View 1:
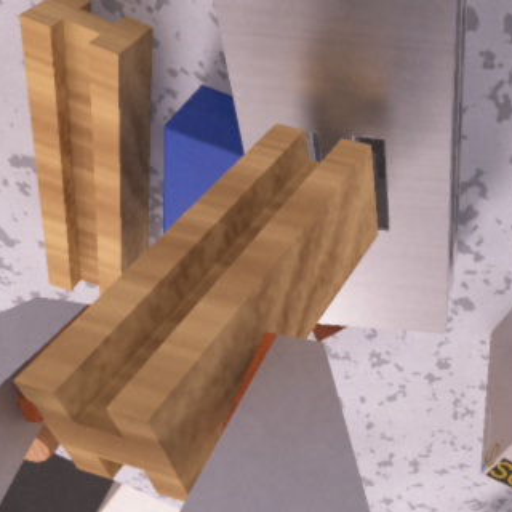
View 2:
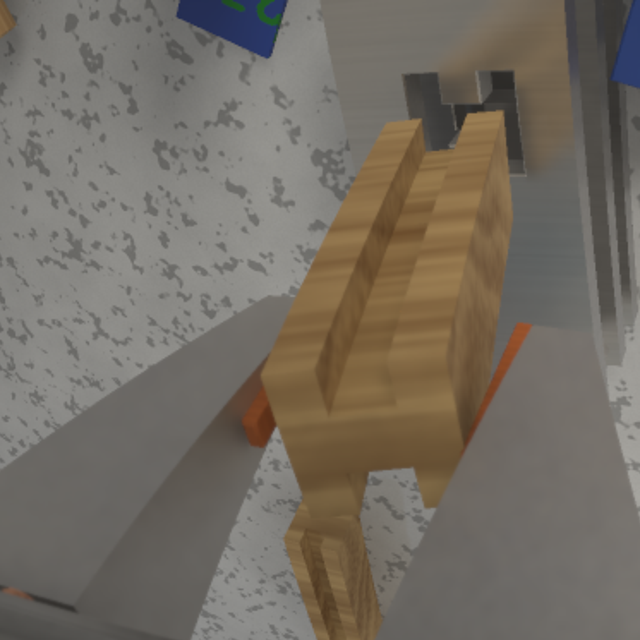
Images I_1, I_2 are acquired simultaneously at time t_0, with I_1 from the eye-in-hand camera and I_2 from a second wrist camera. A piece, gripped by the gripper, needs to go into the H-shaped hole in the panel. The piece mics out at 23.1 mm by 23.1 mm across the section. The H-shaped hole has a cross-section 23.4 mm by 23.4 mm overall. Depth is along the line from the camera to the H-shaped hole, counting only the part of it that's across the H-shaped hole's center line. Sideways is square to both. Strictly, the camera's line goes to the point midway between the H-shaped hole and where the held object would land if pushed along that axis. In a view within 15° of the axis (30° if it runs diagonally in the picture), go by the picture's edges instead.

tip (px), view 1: (329, 182)
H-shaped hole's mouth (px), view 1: (340, 183)
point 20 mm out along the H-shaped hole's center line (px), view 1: (323, 222)
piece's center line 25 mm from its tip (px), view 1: (279, 241)
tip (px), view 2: (450, 170)
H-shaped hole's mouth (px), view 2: (464, 125)
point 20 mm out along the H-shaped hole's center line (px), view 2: (427, 172)
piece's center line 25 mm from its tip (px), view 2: (432, 226)
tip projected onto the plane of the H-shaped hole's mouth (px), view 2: (467, 147)
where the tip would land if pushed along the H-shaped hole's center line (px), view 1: (337, 163)
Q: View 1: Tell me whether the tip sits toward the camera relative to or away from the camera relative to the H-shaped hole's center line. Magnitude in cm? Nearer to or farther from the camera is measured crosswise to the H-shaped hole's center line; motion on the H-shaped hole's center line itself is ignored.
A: toward, 0.45 cm
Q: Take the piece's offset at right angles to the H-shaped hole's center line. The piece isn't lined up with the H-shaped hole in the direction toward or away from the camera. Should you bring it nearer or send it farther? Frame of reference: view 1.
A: Farther
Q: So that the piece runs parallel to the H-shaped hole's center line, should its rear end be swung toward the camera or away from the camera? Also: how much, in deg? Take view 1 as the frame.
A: toward, 11°
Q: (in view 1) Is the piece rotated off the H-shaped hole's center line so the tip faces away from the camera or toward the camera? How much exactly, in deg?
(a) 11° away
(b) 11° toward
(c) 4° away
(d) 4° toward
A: b
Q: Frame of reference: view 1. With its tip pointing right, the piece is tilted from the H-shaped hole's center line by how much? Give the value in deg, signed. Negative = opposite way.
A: +10
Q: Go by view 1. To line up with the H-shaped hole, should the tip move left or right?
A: right
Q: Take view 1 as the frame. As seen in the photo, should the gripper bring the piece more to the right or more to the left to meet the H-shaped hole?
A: It should bring it more to the right.
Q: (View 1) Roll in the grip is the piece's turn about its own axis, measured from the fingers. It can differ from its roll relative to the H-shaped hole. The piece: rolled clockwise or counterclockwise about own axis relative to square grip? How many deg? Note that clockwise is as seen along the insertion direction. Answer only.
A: counterclockwise, 6°
